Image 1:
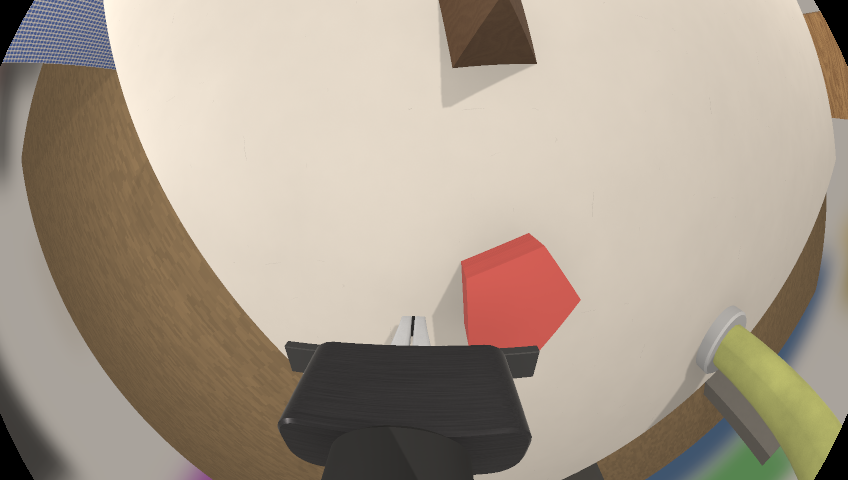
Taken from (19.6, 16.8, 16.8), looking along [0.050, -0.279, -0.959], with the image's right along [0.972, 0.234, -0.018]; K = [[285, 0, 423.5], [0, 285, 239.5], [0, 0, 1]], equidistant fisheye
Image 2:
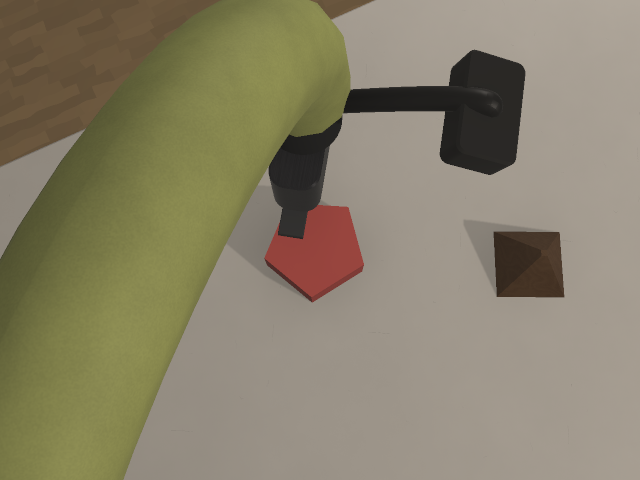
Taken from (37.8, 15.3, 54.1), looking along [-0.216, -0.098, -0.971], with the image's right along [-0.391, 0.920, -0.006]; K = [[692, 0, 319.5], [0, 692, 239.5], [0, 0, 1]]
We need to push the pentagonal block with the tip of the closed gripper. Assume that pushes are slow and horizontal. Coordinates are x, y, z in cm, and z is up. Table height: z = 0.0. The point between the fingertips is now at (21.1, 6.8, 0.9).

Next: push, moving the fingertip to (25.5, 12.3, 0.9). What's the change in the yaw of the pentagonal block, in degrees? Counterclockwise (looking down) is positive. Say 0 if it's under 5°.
-41
